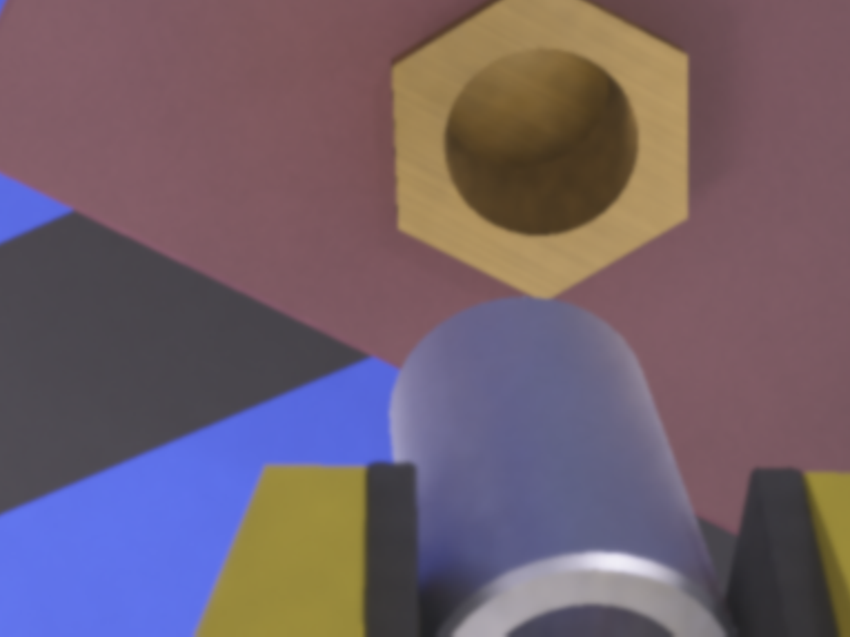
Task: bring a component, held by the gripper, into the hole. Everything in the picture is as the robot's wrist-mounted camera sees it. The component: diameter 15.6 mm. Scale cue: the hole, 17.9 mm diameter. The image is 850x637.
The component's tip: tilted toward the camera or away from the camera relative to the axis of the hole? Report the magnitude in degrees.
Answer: 7.1° toward
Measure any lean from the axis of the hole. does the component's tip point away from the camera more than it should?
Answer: no
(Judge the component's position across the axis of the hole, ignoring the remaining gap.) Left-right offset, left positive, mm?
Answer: 6.2 mm
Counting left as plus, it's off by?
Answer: 6.2 mm
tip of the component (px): (518, 412)
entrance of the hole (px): (541, 143)
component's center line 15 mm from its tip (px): (552, 561)
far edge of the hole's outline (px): (562, 233)
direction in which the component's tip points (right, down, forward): [-0.04, -0.36, 0.93]
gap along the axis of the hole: 57.9 mm
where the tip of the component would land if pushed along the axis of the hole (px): (472, 146)
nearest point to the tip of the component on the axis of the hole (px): (623, 407)
